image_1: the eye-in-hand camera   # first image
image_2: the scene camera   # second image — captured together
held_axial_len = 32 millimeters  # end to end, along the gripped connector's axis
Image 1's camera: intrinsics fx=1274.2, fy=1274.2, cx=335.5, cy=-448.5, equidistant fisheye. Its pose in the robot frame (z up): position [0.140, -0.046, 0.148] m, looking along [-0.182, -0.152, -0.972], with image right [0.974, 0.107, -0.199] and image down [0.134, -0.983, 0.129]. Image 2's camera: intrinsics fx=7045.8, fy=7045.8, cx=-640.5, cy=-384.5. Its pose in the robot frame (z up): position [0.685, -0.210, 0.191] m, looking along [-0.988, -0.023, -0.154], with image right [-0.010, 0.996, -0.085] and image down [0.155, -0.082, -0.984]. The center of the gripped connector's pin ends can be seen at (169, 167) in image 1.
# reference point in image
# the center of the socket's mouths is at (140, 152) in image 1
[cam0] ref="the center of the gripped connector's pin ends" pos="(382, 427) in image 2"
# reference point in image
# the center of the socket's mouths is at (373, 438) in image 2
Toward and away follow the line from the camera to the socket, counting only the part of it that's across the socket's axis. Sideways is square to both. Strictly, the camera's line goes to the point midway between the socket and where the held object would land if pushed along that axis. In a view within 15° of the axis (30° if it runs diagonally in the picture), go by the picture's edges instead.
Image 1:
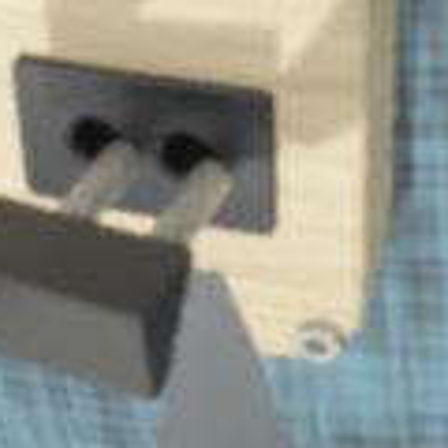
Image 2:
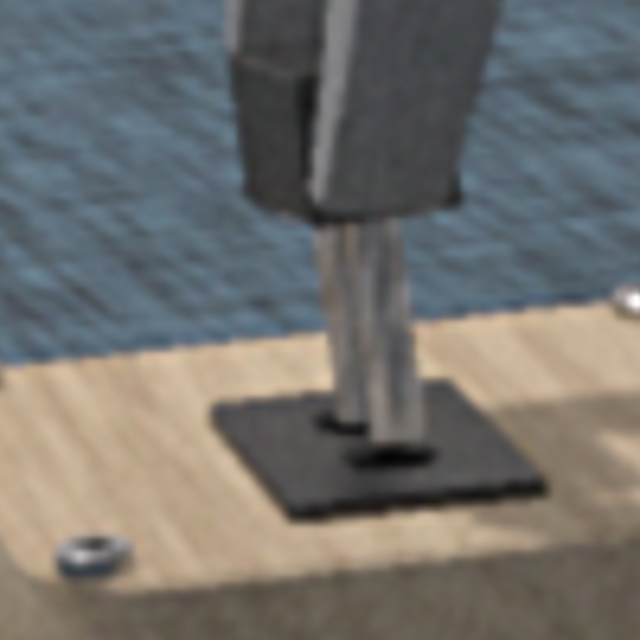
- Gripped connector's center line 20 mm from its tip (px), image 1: (92, 264)
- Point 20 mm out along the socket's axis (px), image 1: (82, 244)
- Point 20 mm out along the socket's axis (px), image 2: (358, 211)
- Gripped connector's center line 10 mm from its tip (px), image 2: (367, 311)
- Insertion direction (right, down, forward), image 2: [0.08, 0.98, 0.15]
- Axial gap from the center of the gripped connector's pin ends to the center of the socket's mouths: 2.2 mm
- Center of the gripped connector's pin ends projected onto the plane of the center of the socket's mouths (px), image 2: (384, 452)
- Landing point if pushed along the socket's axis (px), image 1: (174, 158)
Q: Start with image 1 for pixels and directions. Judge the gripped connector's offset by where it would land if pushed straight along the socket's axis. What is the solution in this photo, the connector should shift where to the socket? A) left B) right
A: A
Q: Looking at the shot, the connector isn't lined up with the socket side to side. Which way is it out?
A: Right
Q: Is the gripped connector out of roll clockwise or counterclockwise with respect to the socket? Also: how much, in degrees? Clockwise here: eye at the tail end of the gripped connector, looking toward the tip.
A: Counterclockwise, 0.9°
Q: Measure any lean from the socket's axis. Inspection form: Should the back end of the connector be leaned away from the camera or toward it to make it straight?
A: The back end should be leaned 5.4° toward the camera.
